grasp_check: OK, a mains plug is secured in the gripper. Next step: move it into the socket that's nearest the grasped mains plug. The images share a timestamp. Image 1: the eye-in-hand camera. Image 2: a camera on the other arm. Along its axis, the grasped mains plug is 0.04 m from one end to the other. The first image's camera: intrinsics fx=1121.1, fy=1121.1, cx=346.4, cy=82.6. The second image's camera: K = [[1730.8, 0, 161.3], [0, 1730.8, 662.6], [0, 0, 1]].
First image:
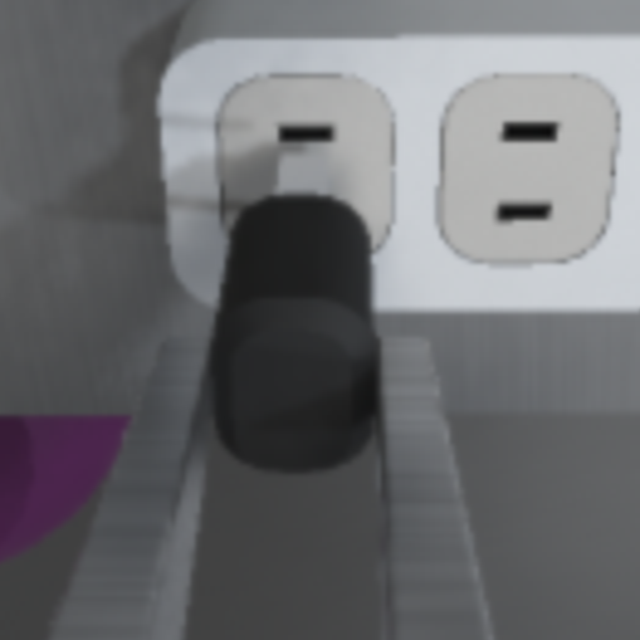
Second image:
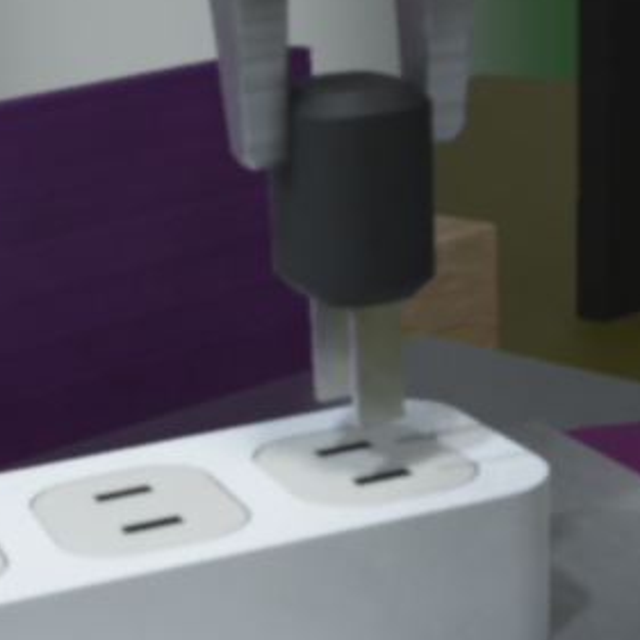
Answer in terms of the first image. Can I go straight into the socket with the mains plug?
Yes. It's lined up and straight, so push it straight in.
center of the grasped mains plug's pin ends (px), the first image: [306, 199]
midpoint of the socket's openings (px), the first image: [306, 173]
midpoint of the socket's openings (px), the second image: [362, 462]
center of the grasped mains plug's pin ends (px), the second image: [359, 411]
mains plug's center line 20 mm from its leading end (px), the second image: [352, 254]
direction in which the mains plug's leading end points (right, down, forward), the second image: [0.09, 0.90, 0.43]
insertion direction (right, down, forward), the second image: [0.10, 0.90, 0.43]
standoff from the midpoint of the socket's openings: 7 mm
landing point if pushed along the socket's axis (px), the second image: [362, 463]
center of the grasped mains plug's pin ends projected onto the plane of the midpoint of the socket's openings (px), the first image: [307, 173]
